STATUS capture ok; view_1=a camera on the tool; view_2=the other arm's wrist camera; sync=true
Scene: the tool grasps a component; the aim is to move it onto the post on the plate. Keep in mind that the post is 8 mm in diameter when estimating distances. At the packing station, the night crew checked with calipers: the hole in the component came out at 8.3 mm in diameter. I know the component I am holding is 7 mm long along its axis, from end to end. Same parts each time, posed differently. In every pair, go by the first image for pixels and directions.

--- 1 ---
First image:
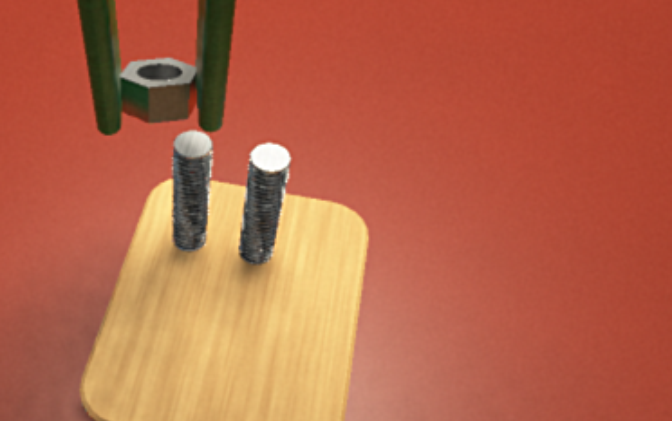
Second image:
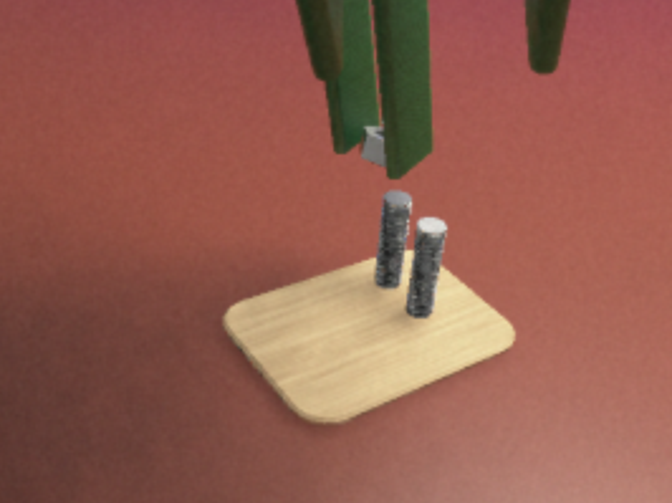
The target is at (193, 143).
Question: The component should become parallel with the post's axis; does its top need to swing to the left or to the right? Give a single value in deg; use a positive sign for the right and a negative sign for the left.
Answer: 0
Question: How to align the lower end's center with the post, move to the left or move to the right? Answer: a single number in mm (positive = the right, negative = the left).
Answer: 6
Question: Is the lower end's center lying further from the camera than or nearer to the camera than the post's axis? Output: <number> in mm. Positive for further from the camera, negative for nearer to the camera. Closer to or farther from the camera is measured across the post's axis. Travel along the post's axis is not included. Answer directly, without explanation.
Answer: 0
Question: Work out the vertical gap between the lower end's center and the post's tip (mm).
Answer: 9

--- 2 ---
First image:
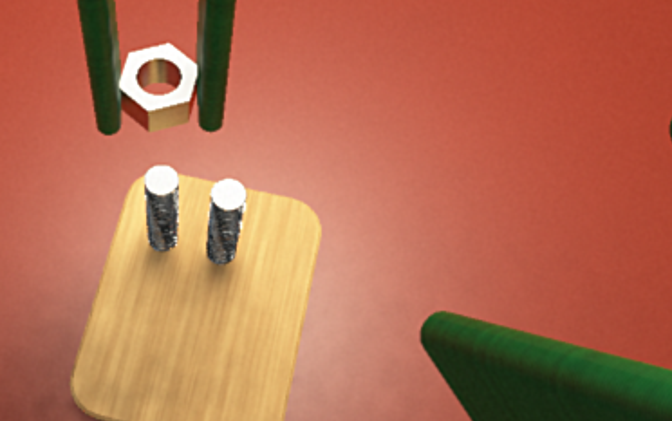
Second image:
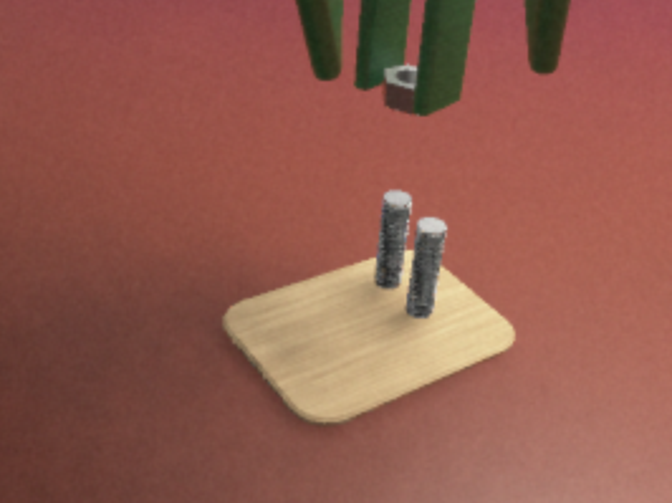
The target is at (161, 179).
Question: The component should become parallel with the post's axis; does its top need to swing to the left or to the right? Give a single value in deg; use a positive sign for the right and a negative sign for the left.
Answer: 0
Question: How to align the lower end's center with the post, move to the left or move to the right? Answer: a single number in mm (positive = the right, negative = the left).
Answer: 0
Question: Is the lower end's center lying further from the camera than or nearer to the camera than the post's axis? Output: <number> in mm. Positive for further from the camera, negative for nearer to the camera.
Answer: 0
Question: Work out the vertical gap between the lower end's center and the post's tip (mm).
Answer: 27

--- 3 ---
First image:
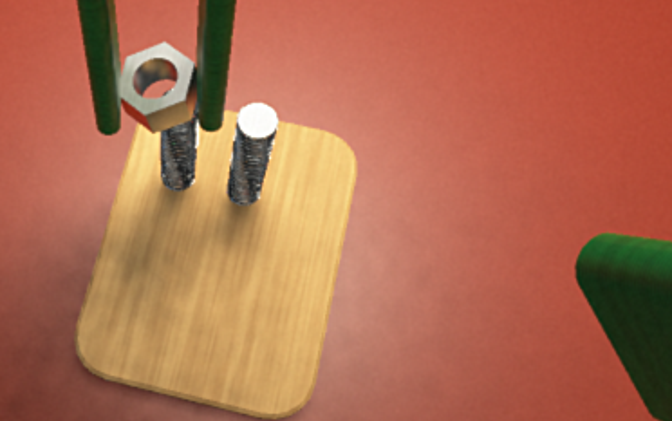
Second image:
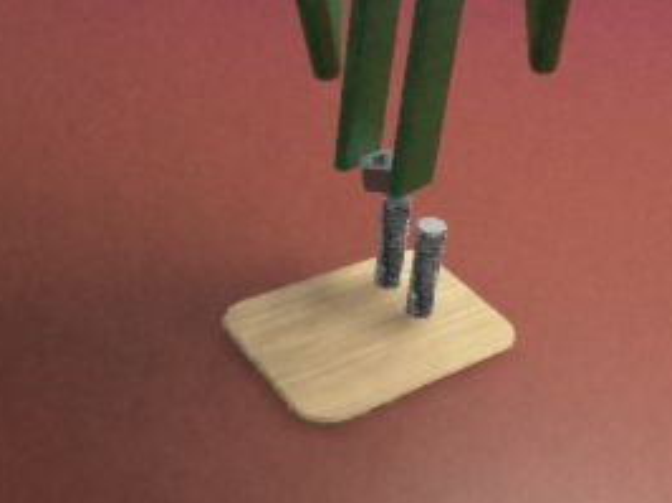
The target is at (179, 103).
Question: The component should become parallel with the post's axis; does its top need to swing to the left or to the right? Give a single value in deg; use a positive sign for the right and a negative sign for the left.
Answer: 12
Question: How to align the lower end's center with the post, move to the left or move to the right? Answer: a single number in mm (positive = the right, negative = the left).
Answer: 3
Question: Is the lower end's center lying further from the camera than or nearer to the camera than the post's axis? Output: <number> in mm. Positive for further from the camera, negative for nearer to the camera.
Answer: -1
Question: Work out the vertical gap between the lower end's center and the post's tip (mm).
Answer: 3

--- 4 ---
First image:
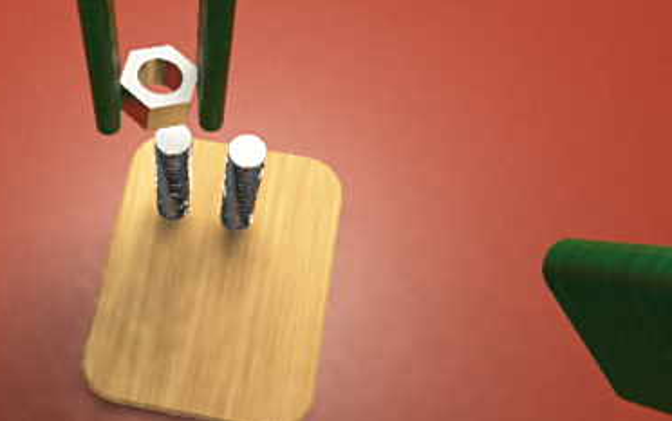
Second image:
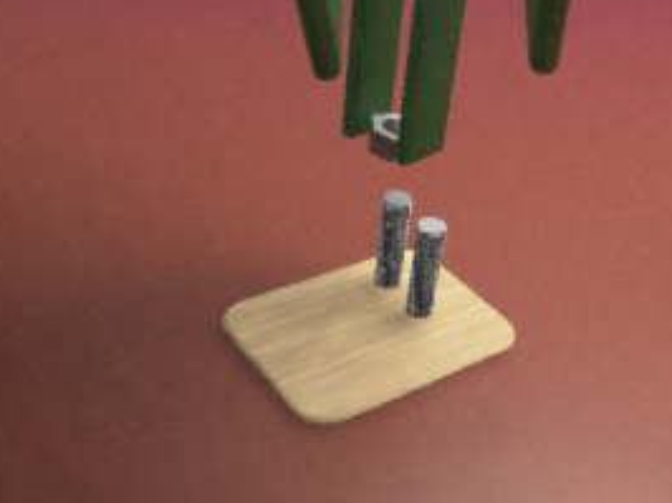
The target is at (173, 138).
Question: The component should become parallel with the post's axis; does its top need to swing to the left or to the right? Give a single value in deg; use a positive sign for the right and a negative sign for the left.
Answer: -7
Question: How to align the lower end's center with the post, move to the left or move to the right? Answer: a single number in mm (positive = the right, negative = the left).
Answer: 3
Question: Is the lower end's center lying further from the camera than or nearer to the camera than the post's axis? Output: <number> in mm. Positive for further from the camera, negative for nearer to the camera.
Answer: -1
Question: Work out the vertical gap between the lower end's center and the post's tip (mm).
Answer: 13

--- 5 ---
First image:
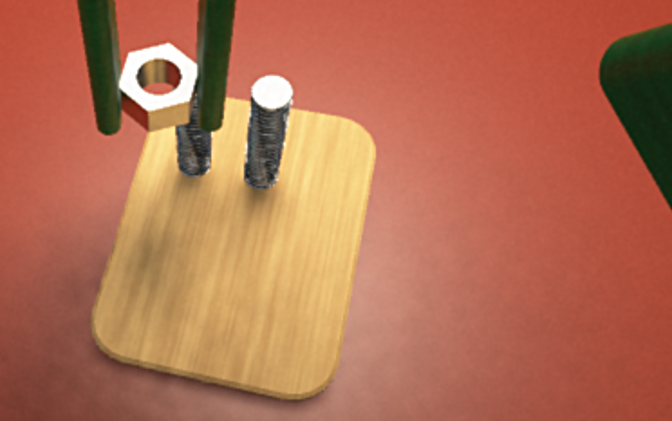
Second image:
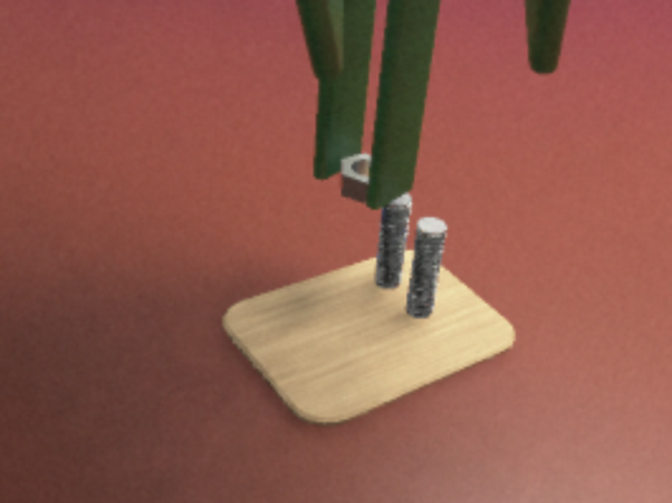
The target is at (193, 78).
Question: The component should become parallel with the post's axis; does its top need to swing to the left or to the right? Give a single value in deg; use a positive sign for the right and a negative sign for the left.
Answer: -2
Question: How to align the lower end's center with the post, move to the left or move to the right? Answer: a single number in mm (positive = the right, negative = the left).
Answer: 7
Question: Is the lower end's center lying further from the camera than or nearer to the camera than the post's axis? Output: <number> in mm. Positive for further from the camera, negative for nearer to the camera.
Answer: -6
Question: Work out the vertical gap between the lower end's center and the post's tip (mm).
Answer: 2

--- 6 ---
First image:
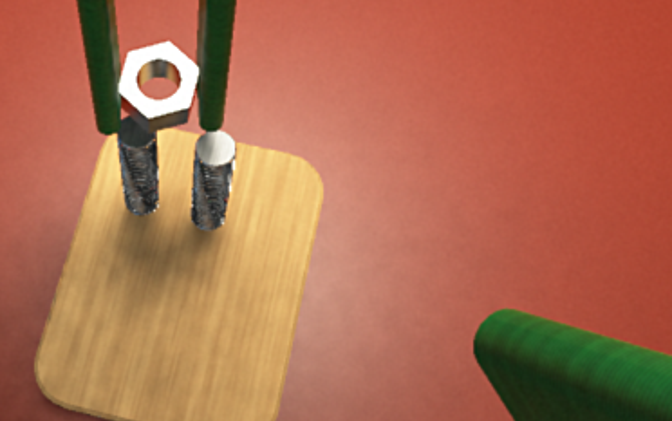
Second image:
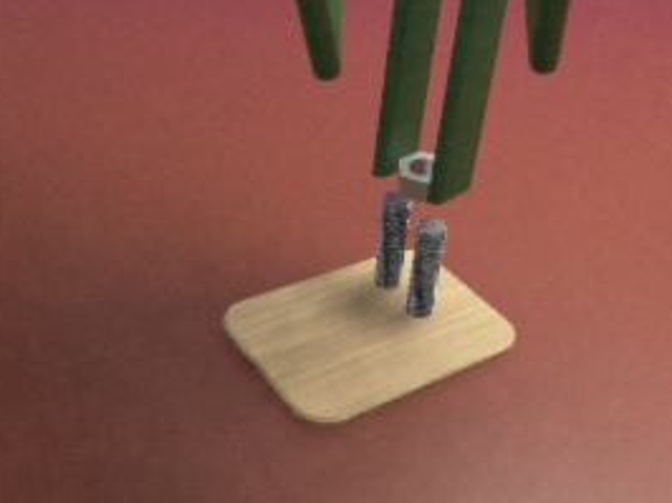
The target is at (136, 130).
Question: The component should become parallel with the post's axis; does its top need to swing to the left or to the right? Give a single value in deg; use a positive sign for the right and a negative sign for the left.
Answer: 0
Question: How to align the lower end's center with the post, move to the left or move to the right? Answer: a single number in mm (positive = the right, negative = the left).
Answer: -5
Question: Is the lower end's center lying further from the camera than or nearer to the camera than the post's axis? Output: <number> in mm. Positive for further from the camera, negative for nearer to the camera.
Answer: 5
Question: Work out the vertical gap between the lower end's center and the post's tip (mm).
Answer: 3
